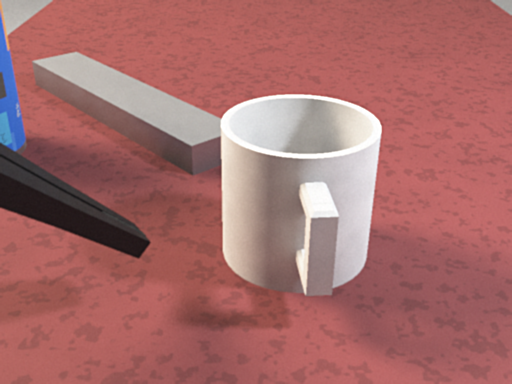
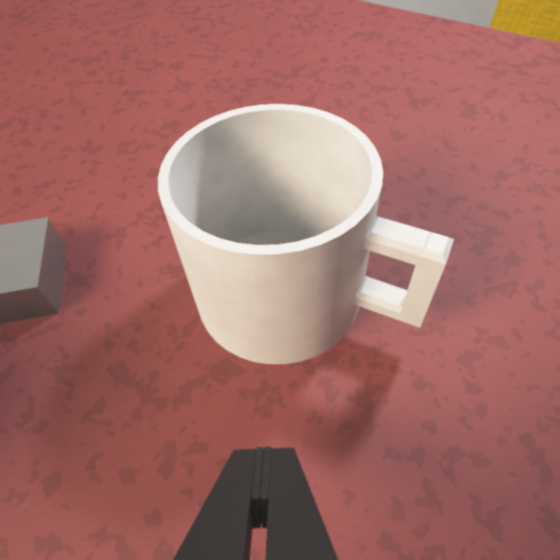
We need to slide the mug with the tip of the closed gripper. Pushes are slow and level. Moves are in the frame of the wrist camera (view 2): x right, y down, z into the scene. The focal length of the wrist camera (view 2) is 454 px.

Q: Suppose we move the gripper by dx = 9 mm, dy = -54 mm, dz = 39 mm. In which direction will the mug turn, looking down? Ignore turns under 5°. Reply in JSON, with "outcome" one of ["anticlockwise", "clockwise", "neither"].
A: {"outcome": "neither"}
